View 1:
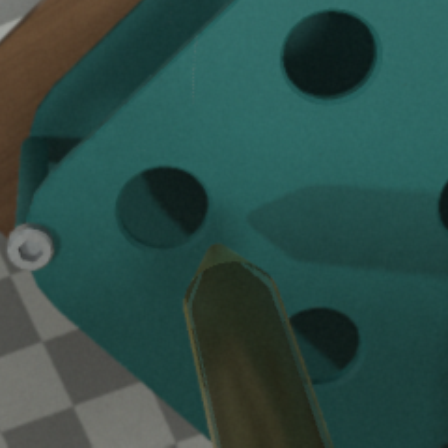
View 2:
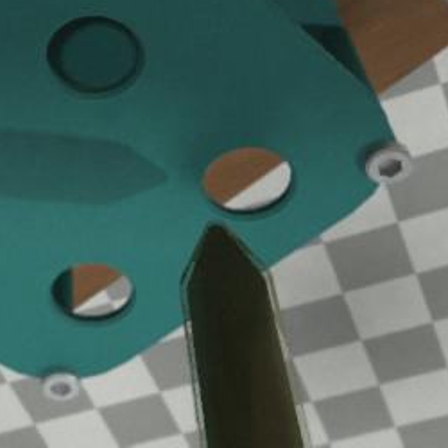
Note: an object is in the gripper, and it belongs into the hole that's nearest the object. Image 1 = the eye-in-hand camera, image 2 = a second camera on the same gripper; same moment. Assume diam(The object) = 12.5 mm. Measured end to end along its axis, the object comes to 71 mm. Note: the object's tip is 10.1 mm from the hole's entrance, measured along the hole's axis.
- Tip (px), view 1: (217, 253)
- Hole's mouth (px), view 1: (164, 210)
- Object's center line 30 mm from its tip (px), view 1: (260, 407)
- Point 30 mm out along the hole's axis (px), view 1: (189, 334)
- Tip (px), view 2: (215, 228)
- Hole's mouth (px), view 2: (248, 185)
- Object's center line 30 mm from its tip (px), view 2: (247, 404)
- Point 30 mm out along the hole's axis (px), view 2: (287, 348)
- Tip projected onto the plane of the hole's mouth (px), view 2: (206, 179)
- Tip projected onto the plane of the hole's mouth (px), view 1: (207, 216)
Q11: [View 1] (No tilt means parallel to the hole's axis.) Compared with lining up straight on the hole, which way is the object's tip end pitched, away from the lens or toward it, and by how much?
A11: Toward the lens, 3°
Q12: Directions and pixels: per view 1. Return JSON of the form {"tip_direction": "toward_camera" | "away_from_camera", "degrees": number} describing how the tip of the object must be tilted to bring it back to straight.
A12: {"tip_direction": "away_from_camera", "degrees": 3}
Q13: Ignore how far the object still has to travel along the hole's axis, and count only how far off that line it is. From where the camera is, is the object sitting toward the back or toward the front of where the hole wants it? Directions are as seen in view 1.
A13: back
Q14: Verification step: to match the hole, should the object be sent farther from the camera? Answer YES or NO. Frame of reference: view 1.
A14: NO
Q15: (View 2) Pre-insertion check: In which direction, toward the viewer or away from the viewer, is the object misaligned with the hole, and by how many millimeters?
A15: Toward the viewer, 2.5 mm
